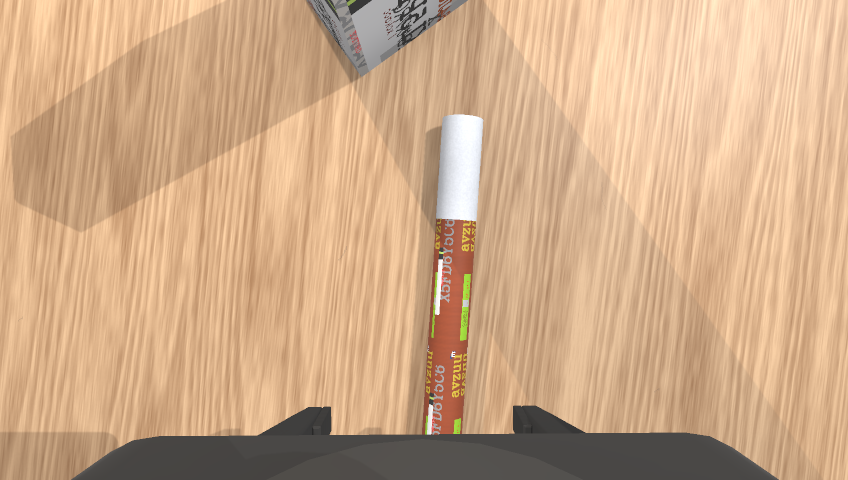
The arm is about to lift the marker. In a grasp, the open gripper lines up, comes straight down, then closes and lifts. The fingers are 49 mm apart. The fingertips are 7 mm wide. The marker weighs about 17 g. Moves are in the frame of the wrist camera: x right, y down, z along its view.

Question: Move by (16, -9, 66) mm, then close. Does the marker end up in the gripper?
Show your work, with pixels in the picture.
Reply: Open fingertips: (400, 337) and (522, 336)
Their height above the table: 7 mm
Way in: clear.
The fingers overlap it by 9 mm from their tips.
Width at the pads: 15 mm
Once gripped, the pads press on it head-on.
Weight: about 17 g
Center of mass: (451, 294), 18 mm horizontally from the middle of where it's gripped
The pads can hold that.
Answer: Yes.
